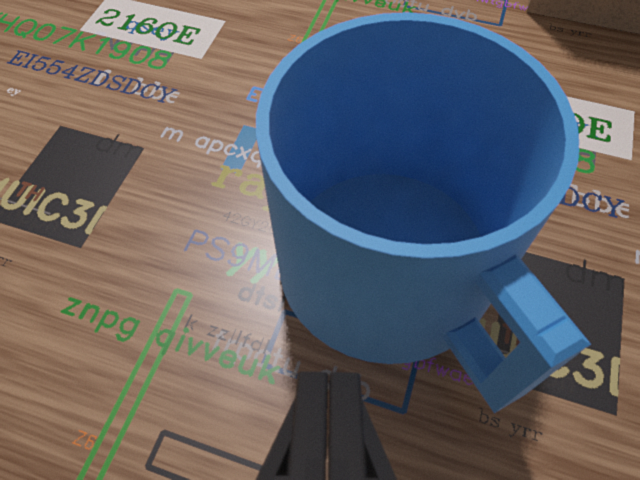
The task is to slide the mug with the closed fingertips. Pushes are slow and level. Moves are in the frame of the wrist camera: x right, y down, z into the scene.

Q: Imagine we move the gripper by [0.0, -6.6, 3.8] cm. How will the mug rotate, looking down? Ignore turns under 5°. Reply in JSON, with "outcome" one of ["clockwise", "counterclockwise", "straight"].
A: {"outcome": "clockwise"}

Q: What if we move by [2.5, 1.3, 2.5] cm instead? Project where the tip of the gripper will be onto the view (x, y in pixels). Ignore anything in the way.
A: [423, 412]

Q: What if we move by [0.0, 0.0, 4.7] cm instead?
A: [326, 346]

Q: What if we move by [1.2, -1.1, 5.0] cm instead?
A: [366, 310]
